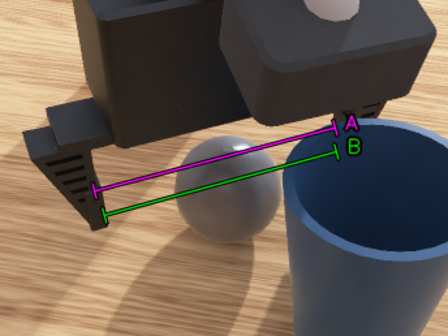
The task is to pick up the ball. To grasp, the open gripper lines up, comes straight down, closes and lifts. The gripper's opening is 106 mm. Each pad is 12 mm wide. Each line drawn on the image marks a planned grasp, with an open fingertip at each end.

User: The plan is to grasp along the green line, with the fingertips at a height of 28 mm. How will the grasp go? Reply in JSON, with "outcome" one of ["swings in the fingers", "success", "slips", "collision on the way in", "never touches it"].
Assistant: {"outcome": "success"}
